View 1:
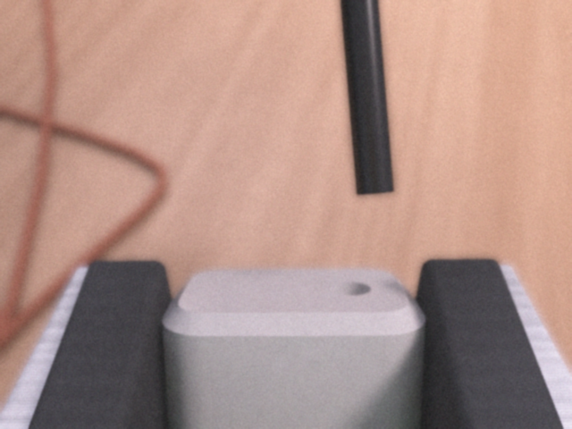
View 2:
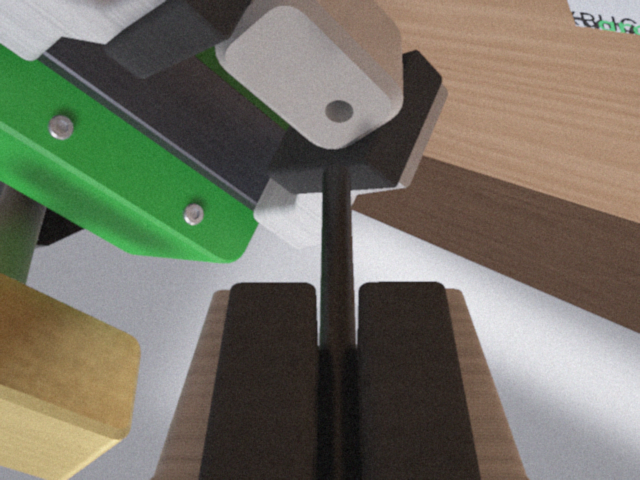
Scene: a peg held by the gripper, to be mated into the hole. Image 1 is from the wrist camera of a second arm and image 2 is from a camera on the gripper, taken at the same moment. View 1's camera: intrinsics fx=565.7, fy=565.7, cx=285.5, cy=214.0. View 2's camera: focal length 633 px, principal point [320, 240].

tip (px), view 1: [375, 193]
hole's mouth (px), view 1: [351, 288]
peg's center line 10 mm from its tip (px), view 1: [367, 100]
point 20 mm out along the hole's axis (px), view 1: [354, 112]
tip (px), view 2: [336, 176]
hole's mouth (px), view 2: [339, 111]
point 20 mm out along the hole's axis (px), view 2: [332, 205]
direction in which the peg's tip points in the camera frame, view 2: [0.01, -0.66, 0.75]
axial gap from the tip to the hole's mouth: 1.1 cm
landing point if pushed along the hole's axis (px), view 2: [339, 125]
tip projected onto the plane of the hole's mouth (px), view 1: [372, 293]
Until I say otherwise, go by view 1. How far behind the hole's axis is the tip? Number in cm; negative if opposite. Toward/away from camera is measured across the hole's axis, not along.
-0.2
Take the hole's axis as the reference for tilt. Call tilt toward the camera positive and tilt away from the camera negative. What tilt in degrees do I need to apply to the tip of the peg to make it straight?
-8°
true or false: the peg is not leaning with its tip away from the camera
true
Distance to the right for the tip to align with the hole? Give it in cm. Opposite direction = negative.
-0.2
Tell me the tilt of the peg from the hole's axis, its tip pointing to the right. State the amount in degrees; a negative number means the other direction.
+6
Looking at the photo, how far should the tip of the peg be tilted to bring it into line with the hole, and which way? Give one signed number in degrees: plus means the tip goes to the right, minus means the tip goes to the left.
-6°
